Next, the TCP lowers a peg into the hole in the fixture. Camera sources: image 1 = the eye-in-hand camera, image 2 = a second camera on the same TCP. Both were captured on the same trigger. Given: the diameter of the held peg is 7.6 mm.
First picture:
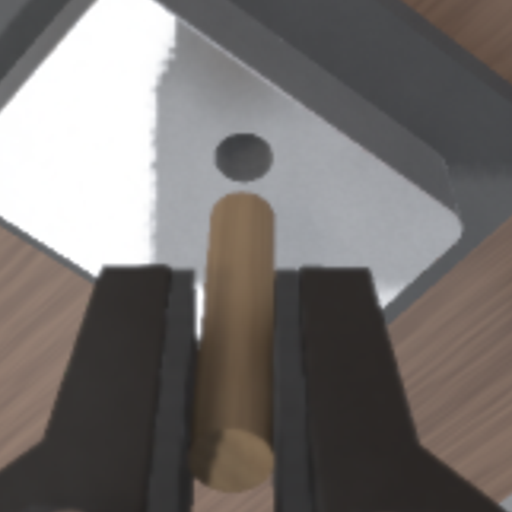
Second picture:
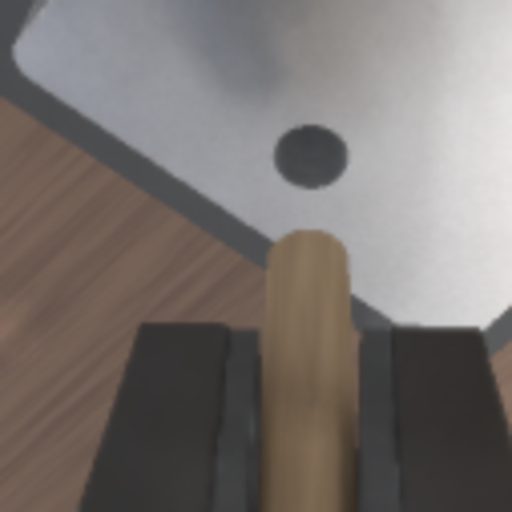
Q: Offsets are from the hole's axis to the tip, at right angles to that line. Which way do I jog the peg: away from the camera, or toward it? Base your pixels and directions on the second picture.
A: toward
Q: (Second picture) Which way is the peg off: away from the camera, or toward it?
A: away
